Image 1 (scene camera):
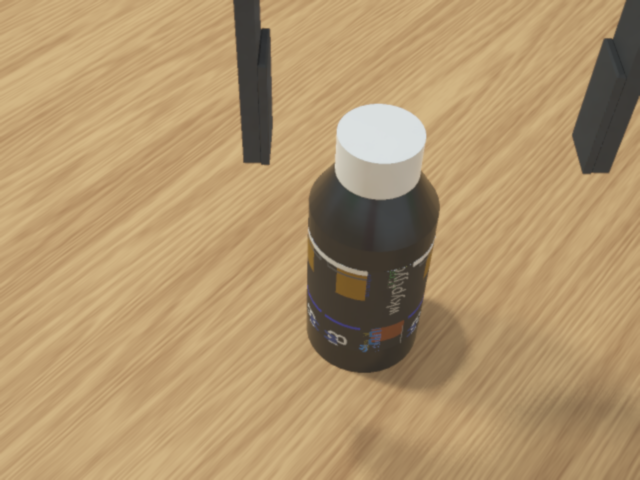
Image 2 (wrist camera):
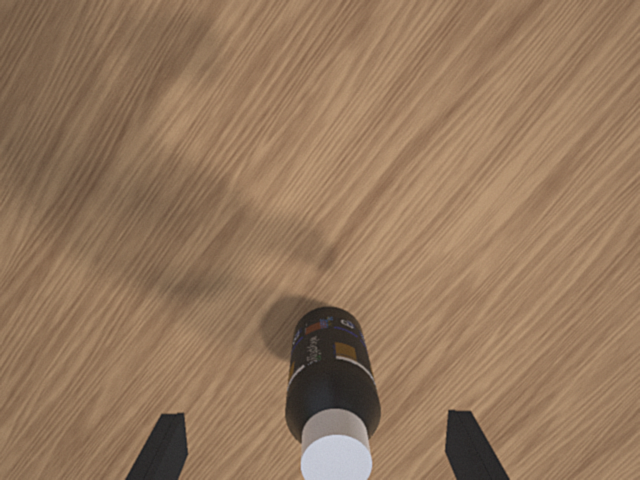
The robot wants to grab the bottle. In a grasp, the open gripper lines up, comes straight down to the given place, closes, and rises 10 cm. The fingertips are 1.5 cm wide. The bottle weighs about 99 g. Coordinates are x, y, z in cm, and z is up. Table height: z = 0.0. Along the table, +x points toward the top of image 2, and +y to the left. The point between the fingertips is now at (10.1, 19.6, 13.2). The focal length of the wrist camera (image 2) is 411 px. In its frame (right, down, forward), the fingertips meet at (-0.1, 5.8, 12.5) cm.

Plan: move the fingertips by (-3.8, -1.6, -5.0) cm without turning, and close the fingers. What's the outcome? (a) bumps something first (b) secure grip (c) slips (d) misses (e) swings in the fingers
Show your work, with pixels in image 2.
Open fingertips: (262, 427) and (439, 425)
Their height above the table: 8.2 cm
Way in: clear.
The fingers overlap it by 2.2 cm from their tips.
Width at the pads: 3.3 cm
Once gripped, the pads press on it about 30° from head-on.
Weight: about 99 g
Center of mass: (330, 379), 0.0 cm horizontally from the middle of where it's gripped
The pads can hold that.
Answer: b

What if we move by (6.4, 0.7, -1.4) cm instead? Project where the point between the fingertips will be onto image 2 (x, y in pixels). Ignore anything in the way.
(293, 215)

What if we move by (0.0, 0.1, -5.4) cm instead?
(313, 345)
